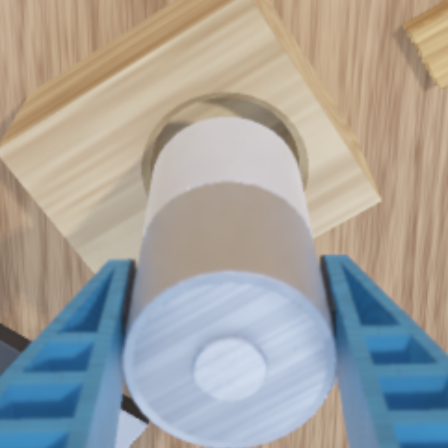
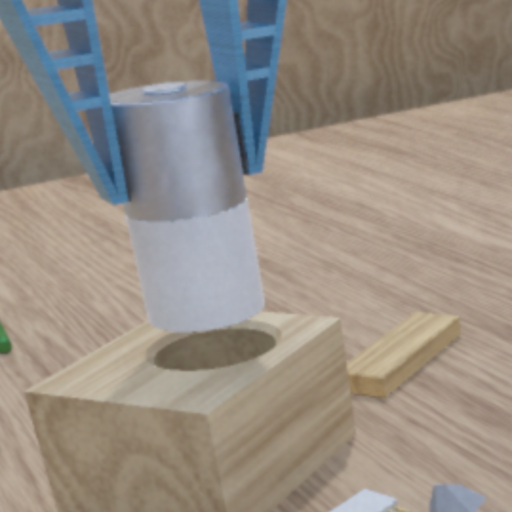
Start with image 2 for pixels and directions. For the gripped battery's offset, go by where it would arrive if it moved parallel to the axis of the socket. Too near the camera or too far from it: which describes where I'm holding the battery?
Too far from it.
